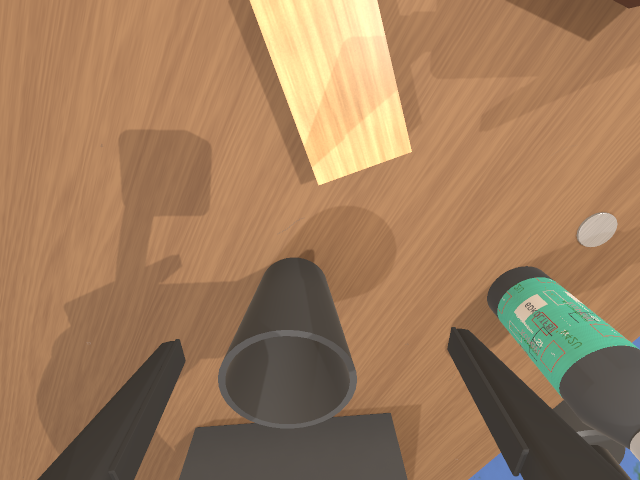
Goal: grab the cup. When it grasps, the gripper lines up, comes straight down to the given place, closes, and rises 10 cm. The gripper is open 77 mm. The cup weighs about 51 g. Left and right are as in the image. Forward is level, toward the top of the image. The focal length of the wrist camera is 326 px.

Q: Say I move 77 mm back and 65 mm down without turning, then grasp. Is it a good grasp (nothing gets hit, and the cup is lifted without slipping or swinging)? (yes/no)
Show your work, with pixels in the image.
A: Open fingertips: [246, 367] and [381, 361]
Their height above the table: 60 mm
Way in: a finger hits the cup at [238, 409].
Answer: no

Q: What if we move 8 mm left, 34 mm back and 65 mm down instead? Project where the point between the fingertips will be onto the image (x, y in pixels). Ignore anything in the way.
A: [299, 302]

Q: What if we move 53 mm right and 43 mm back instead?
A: [466, 433]

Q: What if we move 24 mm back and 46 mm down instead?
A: [315, 310]

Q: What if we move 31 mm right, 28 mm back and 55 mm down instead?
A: [377, 303]

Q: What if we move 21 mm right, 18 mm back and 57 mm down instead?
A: [359, 285]

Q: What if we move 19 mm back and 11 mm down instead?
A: [316, 363]
